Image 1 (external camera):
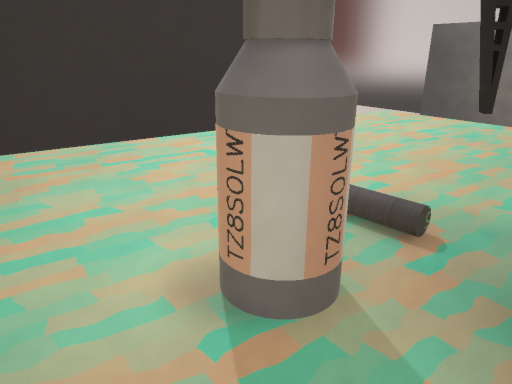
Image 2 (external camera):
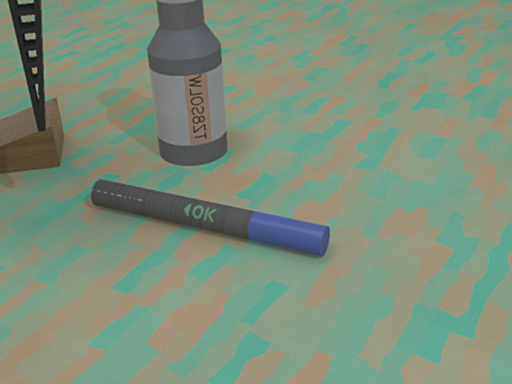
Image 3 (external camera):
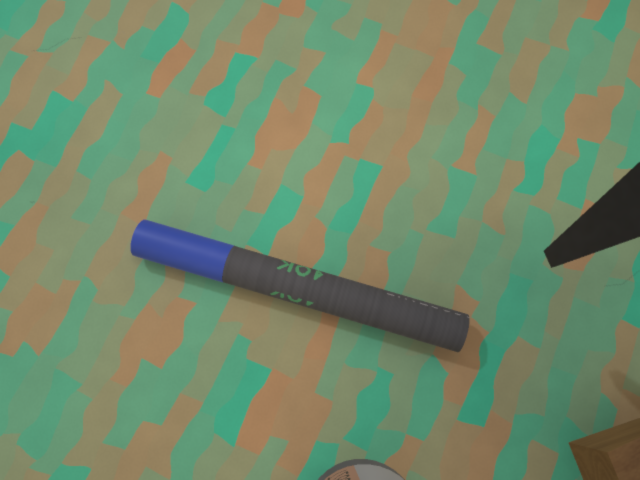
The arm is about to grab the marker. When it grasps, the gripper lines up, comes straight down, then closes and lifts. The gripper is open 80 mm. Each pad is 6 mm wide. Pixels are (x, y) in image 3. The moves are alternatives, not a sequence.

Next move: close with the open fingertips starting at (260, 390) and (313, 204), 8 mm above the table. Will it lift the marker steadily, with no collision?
Yes

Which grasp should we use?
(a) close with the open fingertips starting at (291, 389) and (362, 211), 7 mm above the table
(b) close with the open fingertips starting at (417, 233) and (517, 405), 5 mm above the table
(a)

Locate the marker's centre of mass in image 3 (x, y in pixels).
(296, 284)
